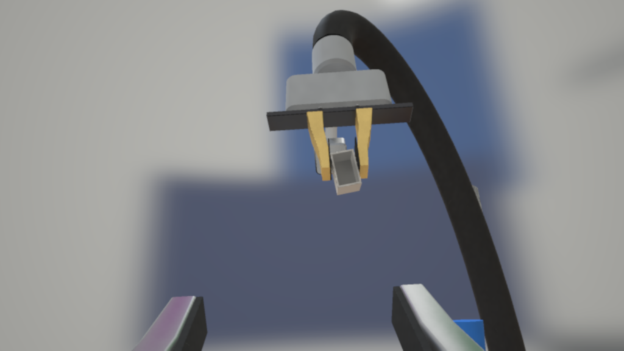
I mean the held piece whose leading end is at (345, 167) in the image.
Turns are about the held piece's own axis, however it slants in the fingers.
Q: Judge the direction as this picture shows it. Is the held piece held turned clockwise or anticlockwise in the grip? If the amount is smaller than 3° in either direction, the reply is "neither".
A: Anticlockwise
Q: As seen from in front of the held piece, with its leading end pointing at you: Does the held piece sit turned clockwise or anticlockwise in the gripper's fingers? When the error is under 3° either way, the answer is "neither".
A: Anticlockwise
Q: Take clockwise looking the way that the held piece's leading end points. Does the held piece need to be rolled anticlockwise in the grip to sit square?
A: Yes
